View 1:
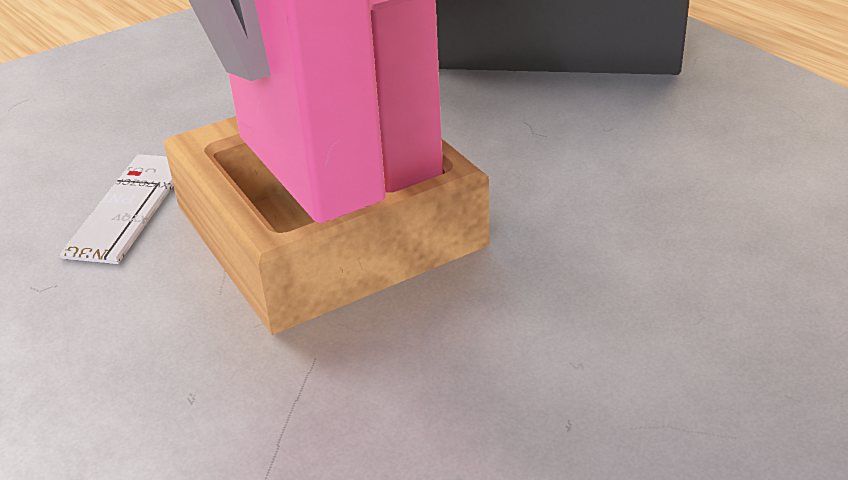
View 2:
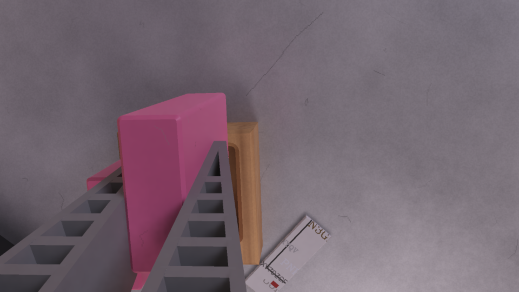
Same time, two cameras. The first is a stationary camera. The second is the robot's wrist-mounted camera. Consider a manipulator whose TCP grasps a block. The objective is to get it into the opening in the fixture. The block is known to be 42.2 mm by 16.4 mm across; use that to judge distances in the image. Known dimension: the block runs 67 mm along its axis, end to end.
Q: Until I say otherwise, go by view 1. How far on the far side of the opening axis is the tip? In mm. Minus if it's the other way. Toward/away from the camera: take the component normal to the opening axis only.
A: -24.1

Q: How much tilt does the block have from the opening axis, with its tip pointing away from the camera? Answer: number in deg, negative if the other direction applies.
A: 0

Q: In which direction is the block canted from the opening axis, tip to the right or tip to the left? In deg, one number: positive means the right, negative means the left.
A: 0

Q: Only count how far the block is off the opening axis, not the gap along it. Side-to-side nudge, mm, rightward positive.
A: -8.2 mm

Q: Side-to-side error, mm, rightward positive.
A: 8.2 mm

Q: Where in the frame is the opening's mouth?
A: [274, 174]

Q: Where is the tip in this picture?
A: [309, 167]

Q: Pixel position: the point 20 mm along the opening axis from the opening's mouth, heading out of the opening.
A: [263, 103]

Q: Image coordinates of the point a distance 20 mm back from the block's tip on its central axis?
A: [298, 87]

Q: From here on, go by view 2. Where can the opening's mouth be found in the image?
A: [217, 194]

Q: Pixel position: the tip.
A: [208, 145]

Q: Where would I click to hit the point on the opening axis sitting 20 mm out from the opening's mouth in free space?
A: [208, 210]

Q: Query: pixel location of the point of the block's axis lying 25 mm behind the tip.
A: [193, 160]

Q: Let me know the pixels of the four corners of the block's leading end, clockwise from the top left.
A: [187, 95], [223, 95], [228, 194], [193, 194]

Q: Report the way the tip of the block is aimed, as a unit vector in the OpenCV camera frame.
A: [0.09, -0.20, 0.98]

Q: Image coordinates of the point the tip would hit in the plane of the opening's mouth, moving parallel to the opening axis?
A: [215, 138]

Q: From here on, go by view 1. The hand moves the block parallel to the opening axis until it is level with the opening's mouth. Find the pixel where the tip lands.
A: [317, 226]
